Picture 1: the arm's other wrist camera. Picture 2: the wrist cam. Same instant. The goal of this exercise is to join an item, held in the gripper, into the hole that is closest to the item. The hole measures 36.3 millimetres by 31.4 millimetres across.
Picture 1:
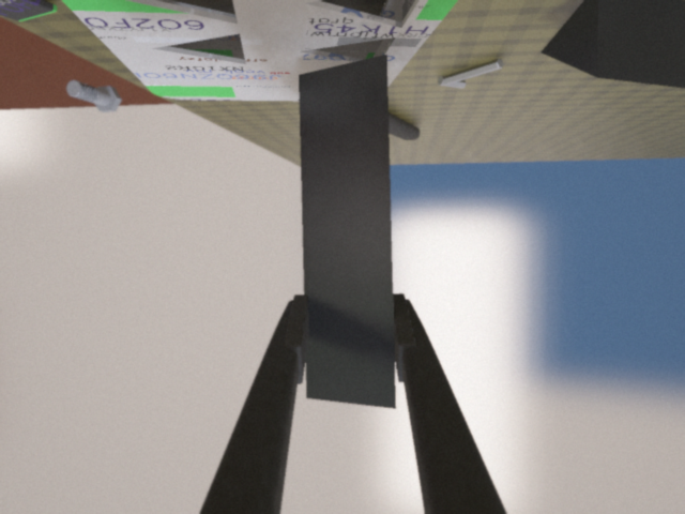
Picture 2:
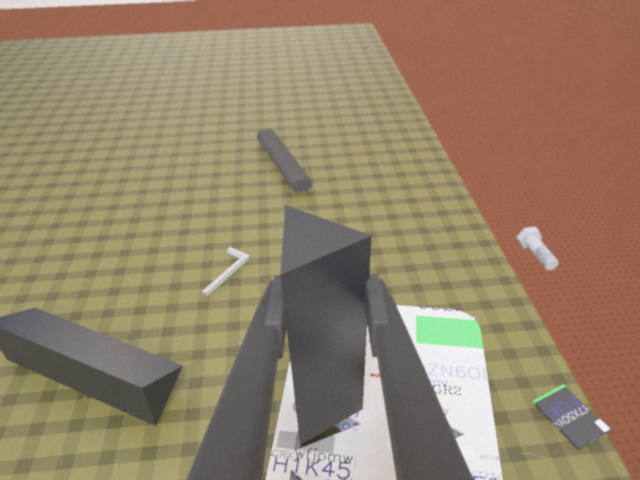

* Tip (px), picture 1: (355, 72)
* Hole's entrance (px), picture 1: (357, 52)
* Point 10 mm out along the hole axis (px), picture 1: (357, 81)
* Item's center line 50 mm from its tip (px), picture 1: (358, 210)
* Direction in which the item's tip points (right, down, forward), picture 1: [-0.02, -1.00, 0.01]
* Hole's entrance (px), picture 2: (320, 419)
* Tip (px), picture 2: (321, 409)
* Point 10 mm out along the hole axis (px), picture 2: (319, 408)
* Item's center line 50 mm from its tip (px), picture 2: (318, 350)
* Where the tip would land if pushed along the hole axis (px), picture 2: (321, 417)
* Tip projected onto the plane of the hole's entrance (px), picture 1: (355, 53)
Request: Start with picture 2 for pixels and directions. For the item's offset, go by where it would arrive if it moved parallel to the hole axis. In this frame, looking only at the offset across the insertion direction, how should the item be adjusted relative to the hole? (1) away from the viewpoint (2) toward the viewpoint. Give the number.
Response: 2
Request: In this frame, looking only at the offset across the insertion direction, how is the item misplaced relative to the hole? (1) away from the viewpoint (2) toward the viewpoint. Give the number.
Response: 1
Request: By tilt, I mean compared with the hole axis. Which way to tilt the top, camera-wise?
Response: Away from the camera.
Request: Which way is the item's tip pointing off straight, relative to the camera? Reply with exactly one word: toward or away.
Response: away
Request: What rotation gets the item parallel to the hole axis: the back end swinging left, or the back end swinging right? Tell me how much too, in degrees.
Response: Right, 0.9°
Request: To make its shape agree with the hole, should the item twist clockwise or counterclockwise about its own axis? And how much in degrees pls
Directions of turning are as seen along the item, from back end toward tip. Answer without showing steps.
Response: Clockwise, 6.9°
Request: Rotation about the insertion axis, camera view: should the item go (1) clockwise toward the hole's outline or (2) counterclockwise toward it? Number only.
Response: 1
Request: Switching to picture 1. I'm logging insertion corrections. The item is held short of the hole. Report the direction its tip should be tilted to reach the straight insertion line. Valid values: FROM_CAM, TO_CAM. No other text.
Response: TO_CAM
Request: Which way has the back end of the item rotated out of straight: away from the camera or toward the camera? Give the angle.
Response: Toward the camera, 4.2°
